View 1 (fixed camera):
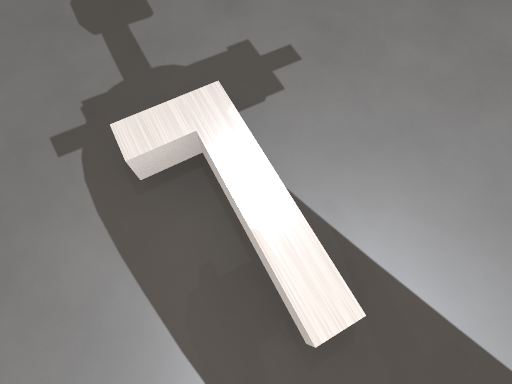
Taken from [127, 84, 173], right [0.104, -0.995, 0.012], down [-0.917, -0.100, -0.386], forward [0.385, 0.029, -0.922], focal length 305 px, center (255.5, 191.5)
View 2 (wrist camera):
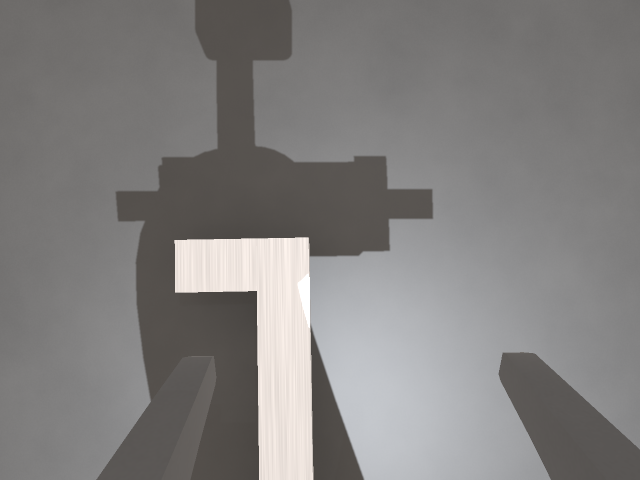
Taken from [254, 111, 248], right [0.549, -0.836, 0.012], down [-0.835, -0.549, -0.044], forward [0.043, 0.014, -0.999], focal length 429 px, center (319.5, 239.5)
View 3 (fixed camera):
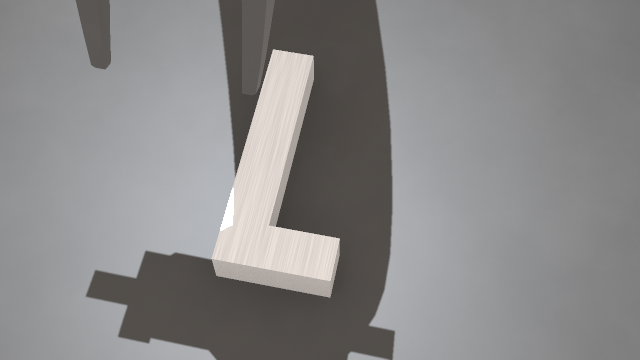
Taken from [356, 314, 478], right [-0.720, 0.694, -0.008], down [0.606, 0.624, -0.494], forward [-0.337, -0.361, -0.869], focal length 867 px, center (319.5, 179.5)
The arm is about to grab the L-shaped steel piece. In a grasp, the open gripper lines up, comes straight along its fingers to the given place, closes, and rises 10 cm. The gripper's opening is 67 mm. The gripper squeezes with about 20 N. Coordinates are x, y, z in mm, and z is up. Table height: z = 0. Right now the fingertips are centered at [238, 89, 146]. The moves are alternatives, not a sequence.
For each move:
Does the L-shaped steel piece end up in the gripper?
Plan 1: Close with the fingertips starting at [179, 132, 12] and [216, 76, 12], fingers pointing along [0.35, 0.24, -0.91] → Yes
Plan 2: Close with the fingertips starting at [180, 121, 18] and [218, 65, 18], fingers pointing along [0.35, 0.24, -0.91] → Yes
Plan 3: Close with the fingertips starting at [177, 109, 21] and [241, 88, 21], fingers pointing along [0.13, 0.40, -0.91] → No
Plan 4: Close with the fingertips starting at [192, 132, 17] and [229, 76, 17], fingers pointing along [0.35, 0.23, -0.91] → Yes
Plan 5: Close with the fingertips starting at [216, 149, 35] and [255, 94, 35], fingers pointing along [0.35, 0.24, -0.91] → No
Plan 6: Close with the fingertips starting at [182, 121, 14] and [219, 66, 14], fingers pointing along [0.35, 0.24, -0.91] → Yes
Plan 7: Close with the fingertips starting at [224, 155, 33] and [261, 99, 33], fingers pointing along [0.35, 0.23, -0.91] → No
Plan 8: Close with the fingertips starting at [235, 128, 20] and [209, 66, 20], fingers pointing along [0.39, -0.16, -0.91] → No
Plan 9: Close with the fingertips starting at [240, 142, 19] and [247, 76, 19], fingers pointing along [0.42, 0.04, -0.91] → No
